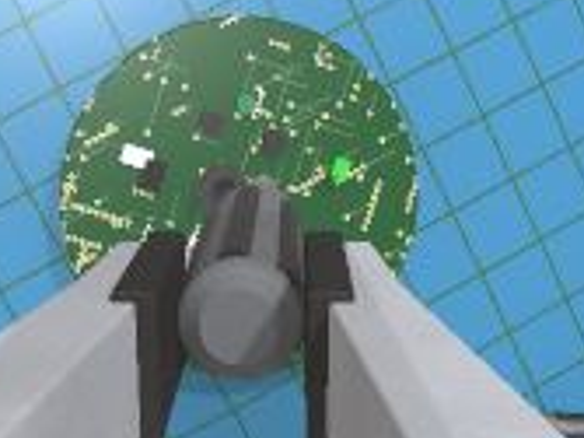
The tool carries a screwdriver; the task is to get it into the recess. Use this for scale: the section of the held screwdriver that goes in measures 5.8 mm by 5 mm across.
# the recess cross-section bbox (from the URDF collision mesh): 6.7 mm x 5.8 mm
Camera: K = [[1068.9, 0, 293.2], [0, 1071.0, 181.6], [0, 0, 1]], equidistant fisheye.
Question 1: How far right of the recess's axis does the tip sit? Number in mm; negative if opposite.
6
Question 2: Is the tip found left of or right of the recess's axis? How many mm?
Right, 6 mm
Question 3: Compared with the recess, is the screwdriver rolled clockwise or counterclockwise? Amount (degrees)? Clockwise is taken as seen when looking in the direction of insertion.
Hard to tell from this view: somewhere between 5° counterclockwise and 40° counterclockwise. I'd look again from closer, or from another side.
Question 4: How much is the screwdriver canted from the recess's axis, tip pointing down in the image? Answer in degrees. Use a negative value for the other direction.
-4
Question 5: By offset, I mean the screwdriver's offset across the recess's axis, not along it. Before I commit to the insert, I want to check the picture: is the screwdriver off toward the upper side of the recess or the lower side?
It's off toward the upper side in the picture.
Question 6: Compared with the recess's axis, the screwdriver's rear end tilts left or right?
Left
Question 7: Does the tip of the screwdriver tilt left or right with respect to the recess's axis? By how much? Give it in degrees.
Right, 9°
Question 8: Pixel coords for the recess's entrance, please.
[225, 192]
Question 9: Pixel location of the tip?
[262, 186]
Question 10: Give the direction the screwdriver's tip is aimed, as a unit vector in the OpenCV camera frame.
[0.00, -0.16, 0.99]
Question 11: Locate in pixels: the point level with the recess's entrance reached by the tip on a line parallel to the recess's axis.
[249, 176]
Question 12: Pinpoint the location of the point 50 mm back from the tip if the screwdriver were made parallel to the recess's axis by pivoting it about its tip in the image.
[300, 215]
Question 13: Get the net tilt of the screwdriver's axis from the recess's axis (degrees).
10°
